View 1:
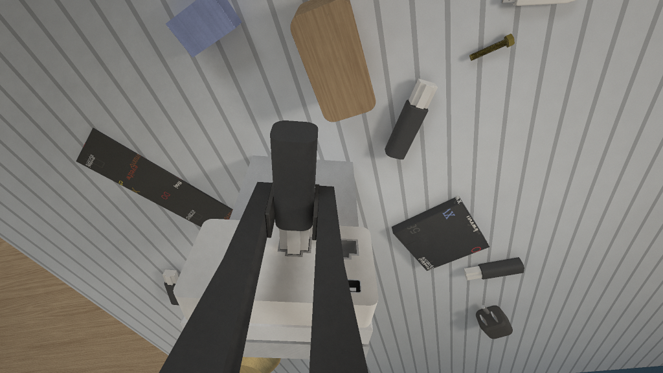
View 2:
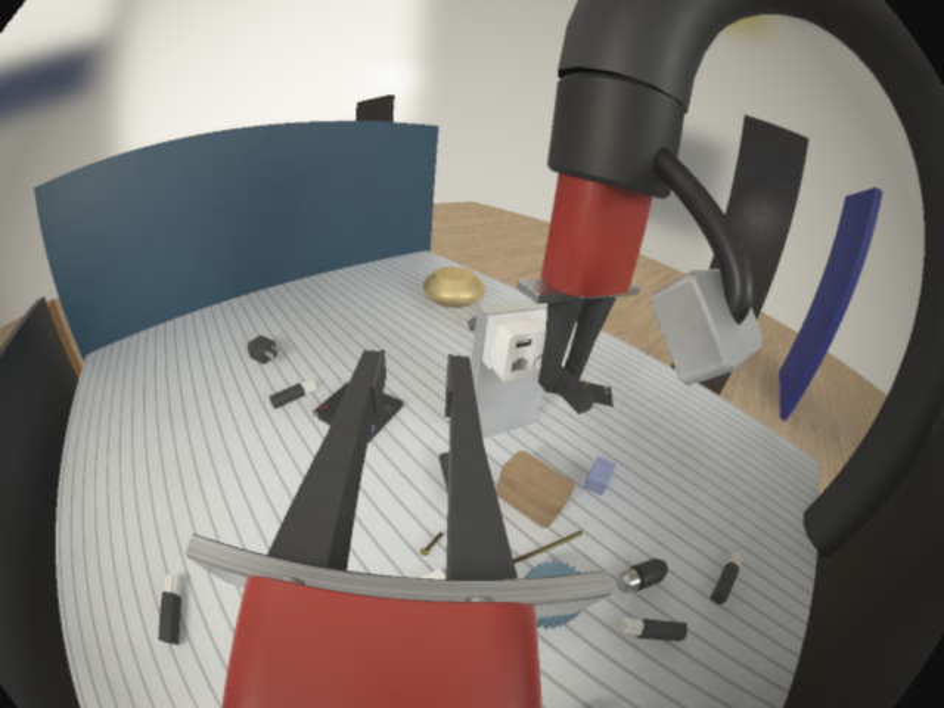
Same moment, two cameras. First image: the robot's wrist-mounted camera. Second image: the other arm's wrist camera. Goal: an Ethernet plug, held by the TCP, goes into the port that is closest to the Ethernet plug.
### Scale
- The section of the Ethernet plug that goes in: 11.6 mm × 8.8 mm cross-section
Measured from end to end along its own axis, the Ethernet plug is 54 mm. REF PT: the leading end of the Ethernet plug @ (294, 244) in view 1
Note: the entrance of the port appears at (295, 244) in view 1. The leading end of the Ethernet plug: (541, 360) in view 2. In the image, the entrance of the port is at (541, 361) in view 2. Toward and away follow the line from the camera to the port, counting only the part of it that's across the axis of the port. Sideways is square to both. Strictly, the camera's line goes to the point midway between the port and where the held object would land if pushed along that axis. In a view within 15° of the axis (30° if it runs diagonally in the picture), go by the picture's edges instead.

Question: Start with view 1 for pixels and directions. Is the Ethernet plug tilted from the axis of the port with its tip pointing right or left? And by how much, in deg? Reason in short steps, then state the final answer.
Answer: Tip at (294, 244)
50 mm back along its center line: (294, 142)
If it were straight, that would be at (294, 142)
The difference has a component of 0.2 px left
At about 3.15 px/mm, that's 0.2 / 3.15 = 0.1 mm
Its back end leans asin(0.1 / 50) = 0° that way
Answer: 0°
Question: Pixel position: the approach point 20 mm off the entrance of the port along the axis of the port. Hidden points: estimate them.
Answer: (295, 210)
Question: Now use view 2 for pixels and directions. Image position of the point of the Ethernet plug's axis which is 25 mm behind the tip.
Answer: (561, 380)
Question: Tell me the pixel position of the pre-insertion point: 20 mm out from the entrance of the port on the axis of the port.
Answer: (556, 376)
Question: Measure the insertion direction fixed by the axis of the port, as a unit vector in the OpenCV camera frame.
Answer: [-0.40, -0.54, 0.74]
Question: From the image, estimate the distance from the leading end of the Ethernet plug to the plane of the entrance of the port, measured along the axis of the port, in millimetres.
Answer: 0.2 mm
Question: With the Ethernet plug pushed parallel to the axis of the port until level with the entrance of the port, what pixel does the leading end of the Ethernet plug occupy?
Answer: (541, 360)
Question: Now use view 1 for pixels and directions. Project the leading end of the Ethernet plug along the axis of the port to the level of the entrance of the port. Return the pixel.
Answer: (294, 244)
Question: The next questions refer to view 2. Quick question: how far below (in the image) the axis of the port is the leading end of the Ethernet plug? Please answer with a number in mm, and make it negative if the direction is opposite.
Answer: -0.2
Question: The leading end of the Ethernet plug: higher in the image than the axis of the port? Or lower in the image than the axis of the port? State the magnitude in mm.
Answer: higher, 0.2 mm
